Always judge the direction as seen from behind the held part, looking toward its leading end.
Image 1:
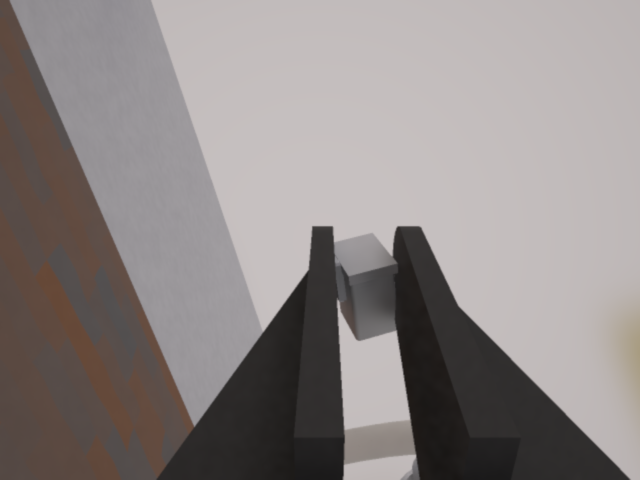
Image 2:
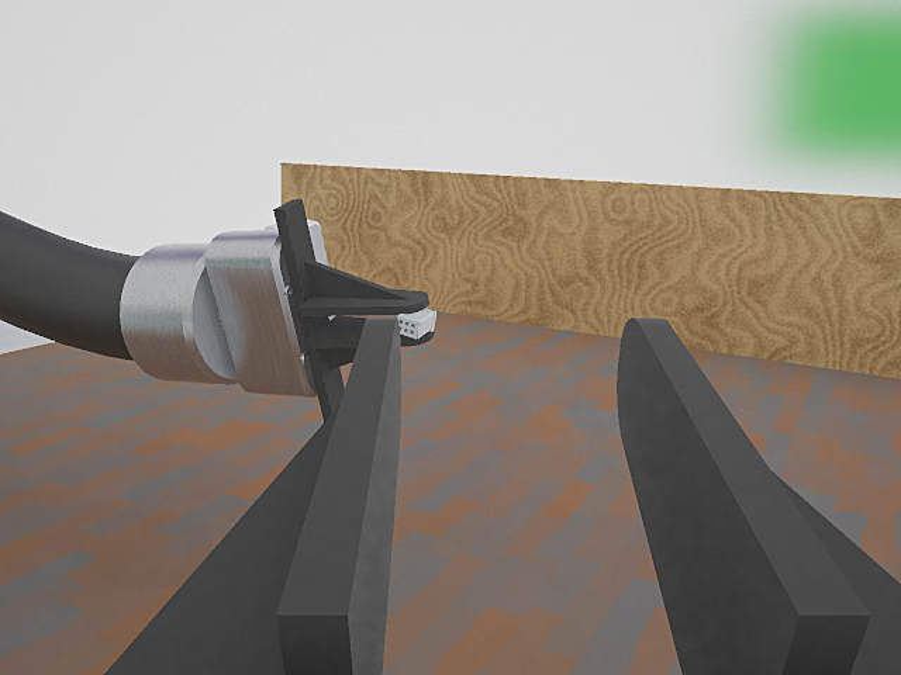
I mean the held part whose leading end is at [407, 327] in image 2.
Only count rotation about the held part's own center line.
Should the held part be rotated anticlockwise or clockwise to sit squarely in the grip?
Clockwise

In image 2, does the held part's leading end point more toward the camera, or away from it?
Toward

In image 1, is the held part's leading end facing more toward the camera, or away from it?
Away
